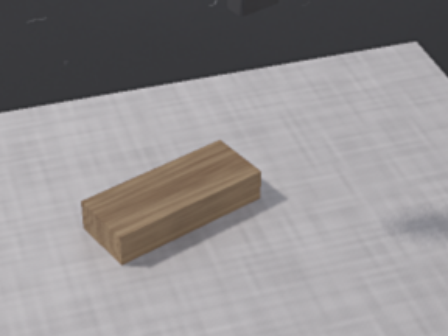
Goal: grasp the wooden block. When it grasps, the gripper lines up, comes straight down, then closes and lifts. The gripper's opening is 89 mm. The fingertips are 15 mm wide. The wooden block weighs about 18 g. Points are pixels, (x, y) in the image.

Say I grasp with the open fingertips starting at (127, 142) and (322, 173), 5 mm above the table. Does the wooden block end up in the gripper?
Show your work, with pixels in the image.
Way in: clear.
The fingers overlap it by 10 mm from their tips.
They meet a corner or a slope.
That's too steep for friction to hold.
Answer: No
